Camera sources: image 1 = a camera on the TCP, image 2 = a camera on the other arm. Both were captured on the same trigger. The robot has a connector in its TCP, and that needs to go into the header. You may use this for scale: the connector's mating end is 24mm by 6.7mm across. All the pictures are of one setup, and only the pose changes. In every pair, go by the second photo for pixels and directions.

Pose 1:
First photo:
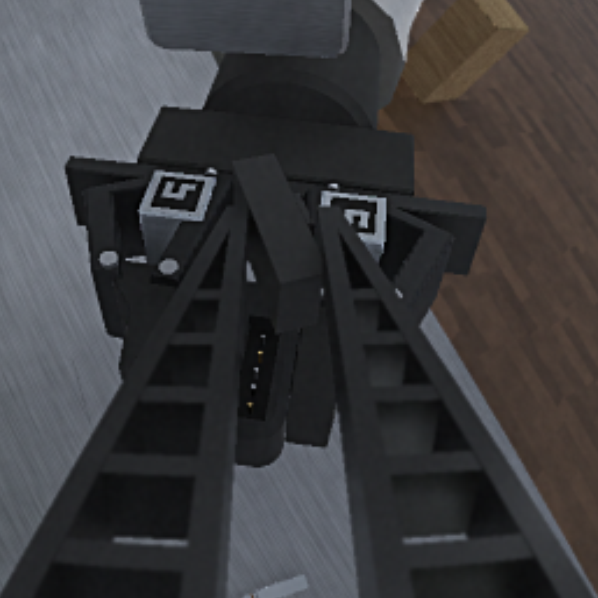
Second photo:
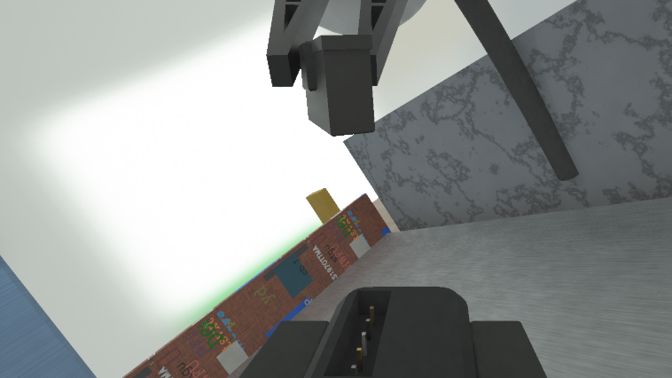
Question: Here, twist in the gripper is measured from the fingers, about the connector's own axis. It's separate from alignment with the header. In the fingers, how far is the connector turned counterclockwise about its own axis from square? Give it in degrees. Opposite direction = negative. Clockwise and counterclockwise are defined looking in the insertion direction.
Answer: 18

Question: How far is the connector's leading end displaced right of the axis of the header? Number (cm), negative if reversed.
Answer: -0.28

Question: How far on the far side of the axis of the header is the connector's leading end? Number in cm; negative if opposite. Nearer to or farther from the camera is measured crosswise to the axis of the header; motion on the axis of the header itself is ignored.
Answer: 0.26
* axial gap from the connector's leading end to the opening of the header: 3.69 cm

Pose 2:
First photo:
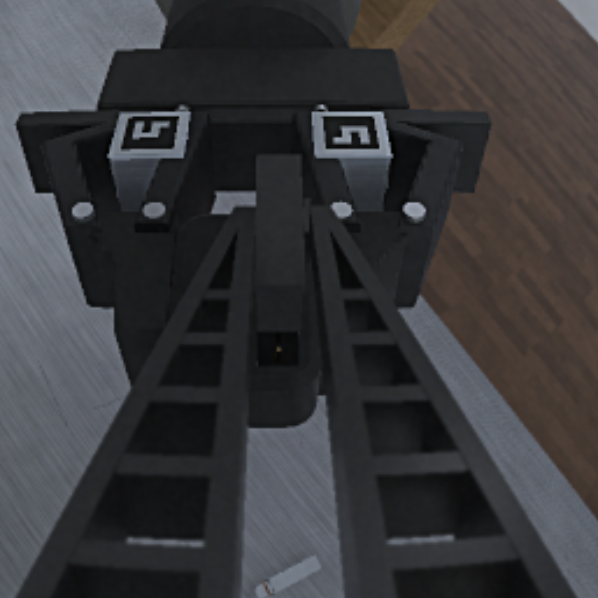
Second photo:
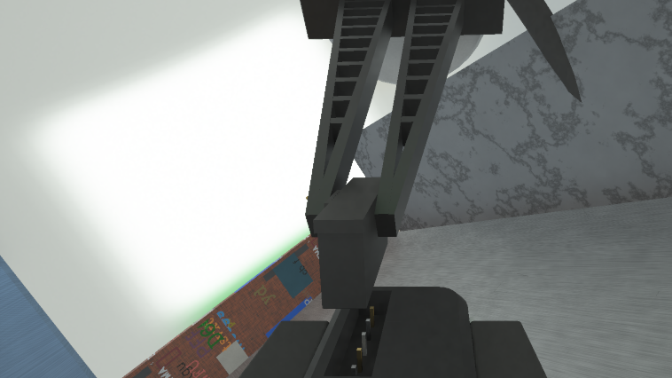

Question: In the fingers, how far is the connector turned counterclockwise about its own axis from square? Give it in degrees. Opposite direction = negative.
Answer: 0

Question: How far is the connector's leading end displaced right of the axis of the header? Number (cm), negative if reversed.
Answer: 0.00

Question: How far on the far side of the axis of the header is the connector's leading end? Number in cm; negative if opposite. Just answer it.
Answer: 0.00
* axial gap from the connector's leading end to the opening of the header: 1.06 cm

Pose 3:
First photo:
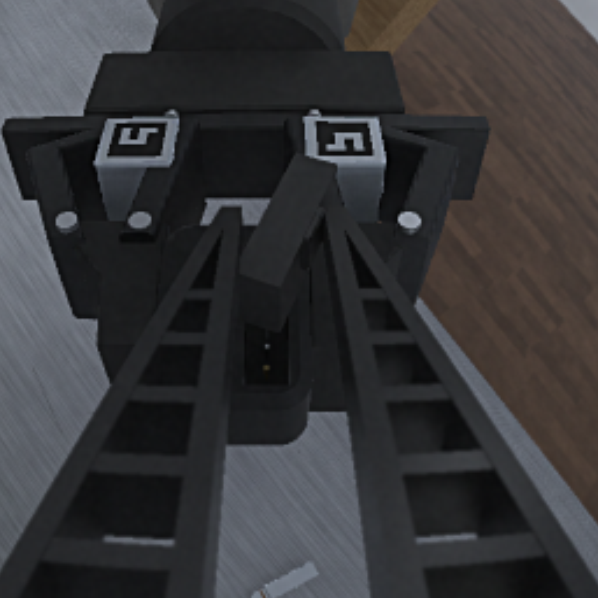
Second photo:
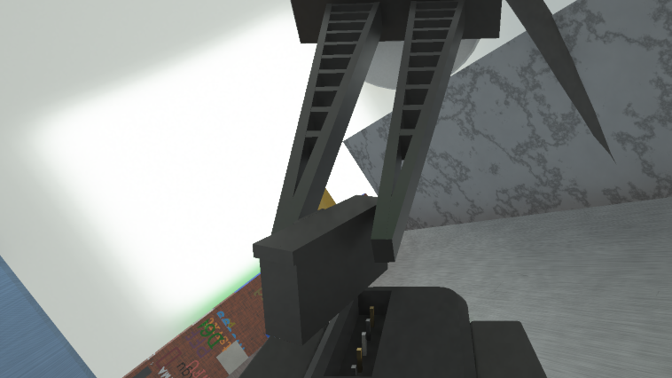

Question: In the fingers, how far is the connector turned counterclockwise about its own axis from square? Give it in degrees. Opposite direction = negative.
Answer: -22

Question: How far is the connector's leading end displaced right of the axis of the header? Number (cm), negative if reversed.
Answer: -0.45

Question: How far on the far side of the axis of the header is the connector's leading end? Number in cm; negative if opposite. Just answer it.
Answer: -0.37
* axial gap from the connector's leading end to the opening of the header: 0.82 cm

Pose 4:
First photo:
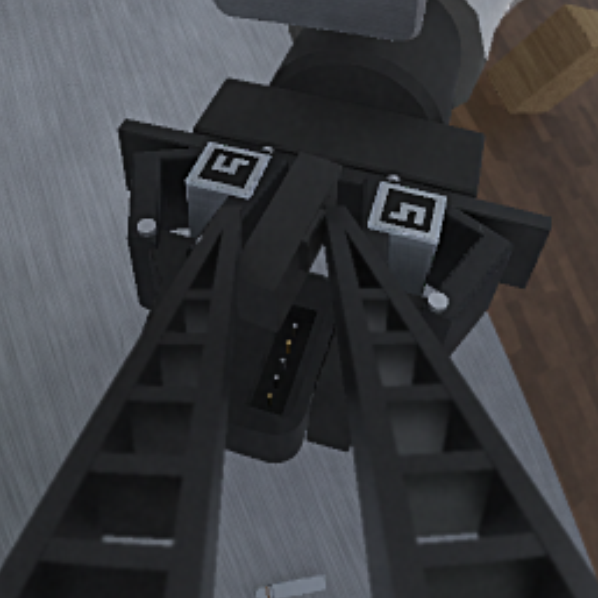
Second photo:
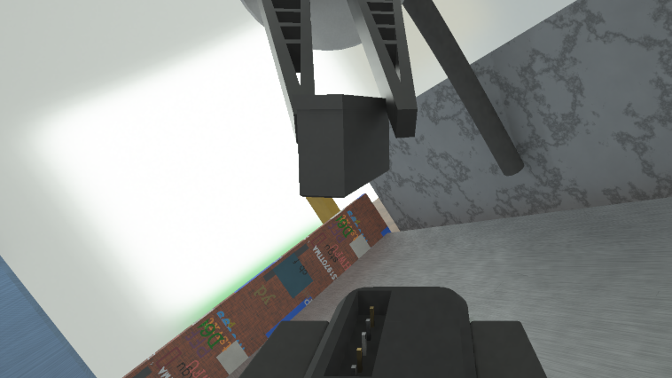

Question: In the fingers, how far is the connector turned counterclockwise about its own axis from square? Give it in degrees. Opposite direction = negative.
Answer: -25

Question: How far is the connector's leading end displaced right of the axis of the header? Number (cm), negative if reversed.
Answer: -0.07

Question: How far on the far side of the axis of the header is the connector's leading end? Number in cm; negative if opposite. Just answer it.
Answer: -0.17
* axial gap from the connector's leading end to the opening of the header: 2.77 cm

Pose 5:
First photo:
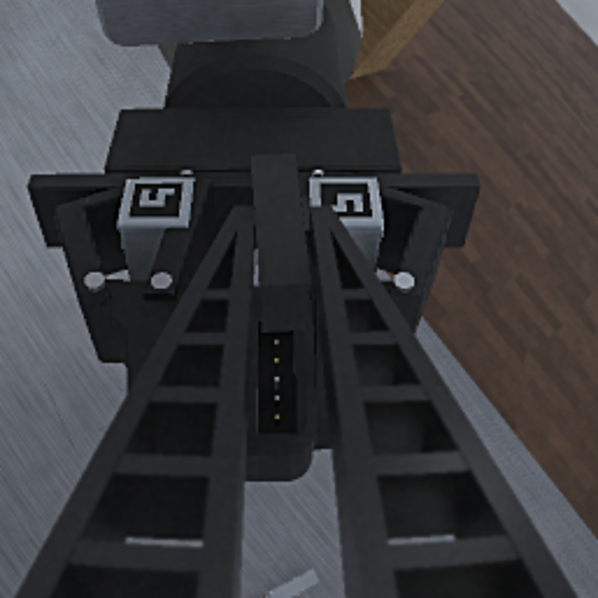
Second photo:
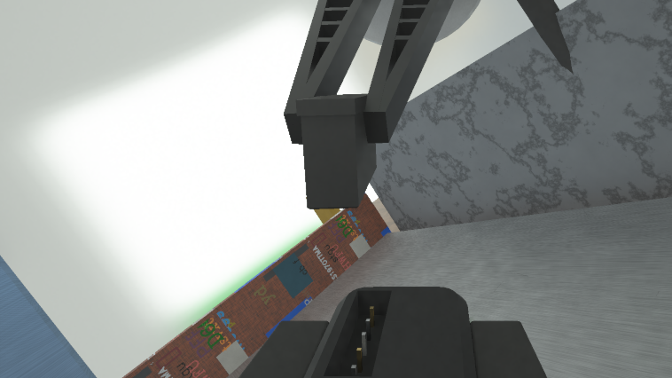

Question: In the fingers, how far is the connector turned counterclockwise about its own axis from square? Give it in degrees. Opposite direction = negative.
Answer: 4

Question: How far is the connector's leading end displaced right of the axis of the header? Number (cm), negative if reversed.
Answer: -0.13

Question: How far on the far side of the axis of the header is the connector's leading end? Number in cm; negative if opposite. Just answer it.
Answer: -0.51
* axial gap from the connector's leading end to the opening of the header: 2.80 cm
